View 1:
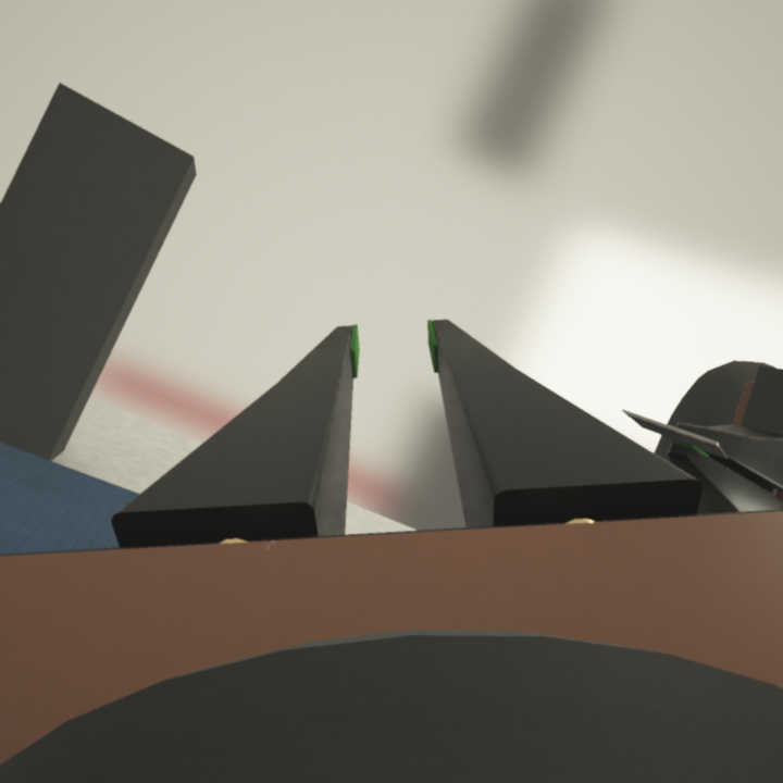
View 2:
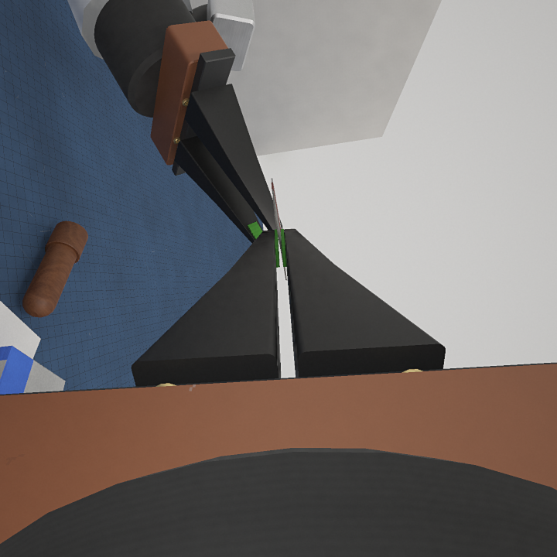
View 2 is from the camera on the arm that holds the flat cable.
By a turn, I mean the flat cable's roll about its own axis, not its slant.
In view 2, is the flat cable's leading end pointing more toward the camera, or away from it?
away
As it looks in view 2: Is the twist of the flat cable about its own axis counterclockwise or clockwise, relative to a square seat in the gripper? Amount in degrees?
5 degrees counterclockwise
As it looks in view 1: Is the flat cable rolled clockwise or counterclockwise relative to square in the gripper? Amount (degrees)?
5 degrees clockwise
